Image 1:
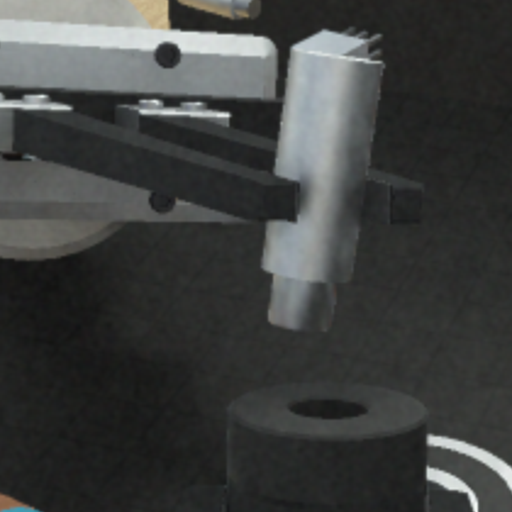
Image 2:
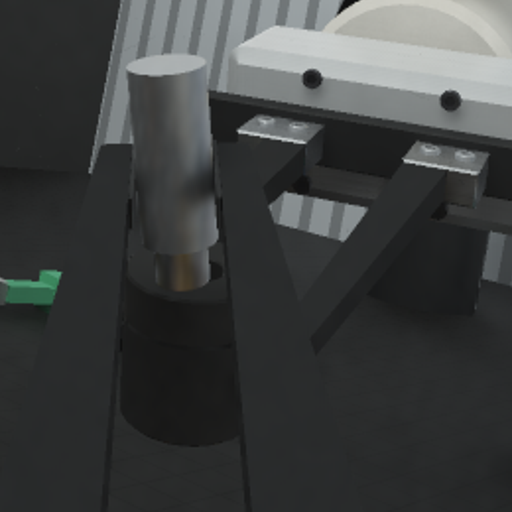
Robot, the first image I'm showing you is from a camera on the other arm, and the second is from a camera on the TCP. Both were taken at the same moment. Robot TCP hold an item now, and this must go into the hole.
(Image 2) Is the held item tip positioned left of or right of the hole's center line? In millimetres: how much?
2 mm left

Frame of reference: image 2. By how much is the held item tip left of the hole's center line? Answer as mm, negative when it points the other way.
2

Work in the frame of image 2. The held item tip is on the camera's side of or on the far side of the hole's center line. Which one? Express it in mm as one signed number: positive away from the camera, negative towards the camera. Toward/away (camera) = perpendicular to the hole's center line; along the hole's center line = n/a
-15

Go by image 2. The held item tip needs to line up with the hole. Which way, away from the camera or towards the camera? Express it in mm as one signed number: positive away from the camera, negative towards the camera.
15

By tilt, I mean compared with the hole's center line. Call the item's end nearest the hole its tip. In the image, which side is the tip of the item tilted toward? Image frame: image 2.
Right

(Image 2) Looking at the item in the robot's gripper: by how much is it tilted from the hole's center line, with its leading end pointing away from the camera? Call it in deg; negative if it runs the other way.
-1.0
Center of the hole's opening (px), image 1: (328, 407)
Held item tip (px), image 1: (299, 324)
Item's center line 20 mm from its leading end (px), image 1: (323, 152)
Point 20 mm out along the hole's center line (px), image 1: (332, 221)
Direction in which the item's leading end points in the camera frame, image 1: [-0.15, 0.97, 0.21]
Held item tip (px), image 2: (183, 280)
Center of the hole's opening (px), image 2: (196, 268)
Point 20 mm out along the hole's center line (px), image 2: (203, 143)
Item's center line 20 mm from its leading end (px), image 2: (172, 142)
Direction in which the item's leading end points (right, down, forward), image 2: [0.07, 0.97, 0.25]
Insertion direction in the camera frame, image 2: [-0.05, 0.96, 0.27]
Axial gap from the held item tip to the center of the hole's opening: 6 mm
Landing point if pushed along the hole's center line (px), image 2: (181, 316)
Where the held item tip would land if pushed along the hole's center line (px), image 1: (298, 370)
